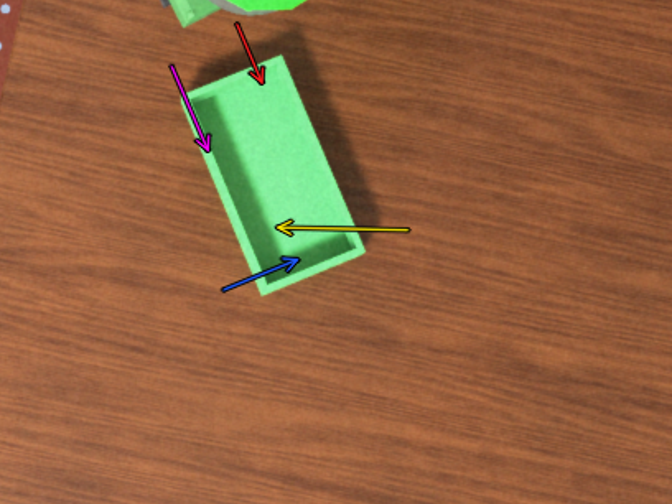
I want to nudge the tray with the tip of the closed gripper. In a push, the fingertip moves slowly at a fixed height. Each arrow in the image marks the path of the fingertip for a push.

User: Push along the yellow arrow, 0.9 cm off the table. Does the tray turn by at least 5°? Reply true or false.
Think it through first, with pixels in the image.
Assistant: The push goes from [408, 230] to [278, 227].
In the image, it goes mostly left.
The center of mass is at [271, 176].
The push's line passes below the center of mass.
Pushing left, below the center of mass, turns it clockwise.
Answer: true
